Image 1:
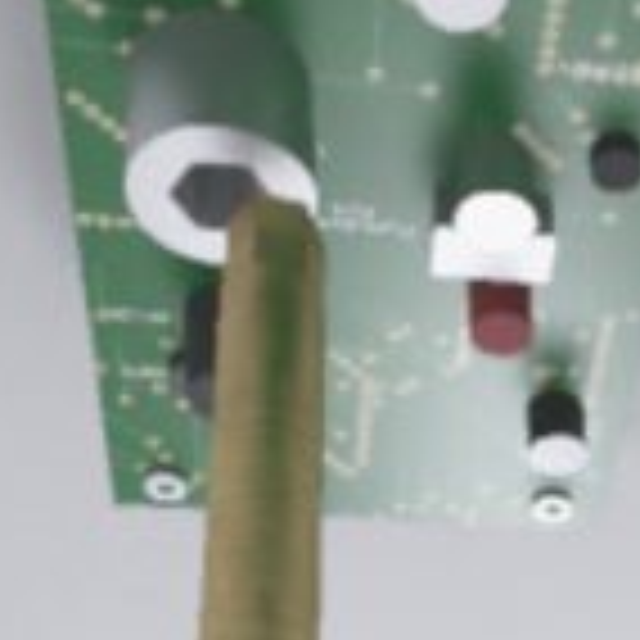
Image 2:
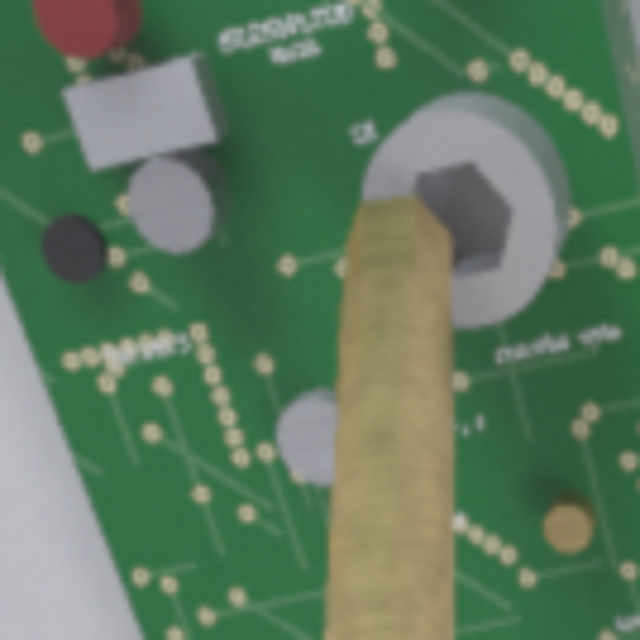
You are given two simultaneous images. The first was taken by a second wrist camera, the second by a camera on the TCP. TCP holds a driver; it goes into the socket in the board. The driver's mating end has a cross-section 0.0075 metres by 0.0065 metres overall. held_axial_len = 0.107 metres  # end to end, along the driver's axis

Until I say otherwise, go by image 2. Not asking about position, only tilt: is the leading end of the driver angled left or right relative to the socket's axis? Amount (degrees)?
Left, 6°
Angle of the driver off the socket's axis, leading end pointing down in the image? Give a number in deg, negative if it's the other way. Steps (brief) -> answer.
Leading end at [398, 239]
30 mm back along its center line: [393, 501]
If it were straight, that would be at [311, 332]
The difference has a component of 177.8 px down in the image
At about 17.49 px/mm, that's 177.8 / 17.49 = 10.2 mm
Its back end leans asin(10.2 / 30) = 20° that way, so its leading end points up in the image
Answer: -20
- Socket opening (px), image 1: [222, 198]
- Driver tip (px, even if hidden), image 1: [277, 234]
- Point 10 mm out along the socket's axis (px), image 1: [224, 315]
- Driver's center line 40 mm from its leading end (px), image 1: [262, 582]
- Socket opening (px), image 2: [458, 222]
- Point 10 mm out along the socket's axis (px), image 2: [436, 248]
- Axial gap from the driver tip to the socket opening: 2.6 mm
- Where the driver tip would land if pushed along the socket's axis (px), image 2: [405, 232]
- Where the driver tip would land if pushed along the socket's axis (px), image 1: [276, 203]
